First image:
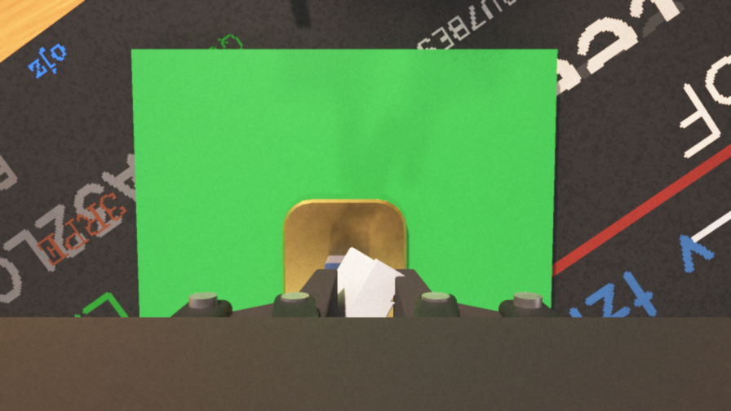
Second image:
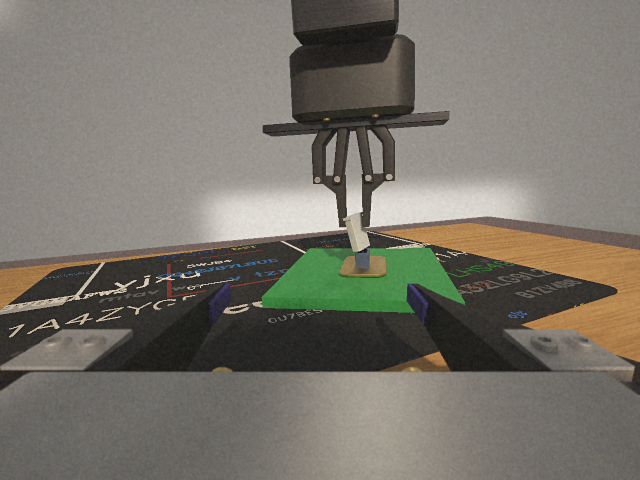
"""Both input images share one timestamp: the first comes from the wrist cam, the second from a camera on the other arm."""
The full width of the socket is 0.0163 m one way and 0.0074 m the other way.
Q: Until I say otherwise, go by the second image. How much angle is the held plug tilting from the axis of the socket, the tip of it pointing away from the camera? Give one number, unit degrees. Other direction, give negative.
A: -0.2
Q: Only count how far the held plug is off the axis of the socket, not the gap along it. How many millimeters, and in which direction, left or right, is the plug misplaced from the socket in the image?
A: 0.9 mm, left
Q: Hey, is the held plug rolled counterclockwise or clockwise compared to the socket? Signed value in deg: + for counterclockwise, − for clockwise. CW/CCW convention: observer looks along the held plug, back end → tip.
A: -31.4
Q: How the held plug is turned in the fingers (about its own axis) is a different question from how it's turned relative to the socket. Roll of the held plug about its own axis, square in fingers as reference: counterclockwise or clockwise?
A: clockwise
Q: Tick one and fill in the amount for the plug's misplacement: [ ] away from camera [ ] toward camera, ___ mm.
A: Toward camera, 6.4 mm
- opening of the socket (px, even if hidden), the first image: [345, 299]
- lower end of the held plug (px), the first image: [346, 278]
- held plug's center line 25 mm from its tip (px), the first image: [368, 299]
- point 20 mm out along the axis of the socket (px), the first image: [341, 320]
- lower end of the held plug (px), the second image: [361, 248]
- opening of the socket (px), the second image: [362, 250]
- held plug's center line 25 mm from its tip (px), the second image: [353, 218]
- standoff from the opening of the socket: 3.0 mm
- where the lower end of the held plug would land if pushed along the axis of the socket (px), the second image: [361, 252]
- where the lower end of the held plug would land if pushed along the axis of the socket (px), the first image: [346, 275]
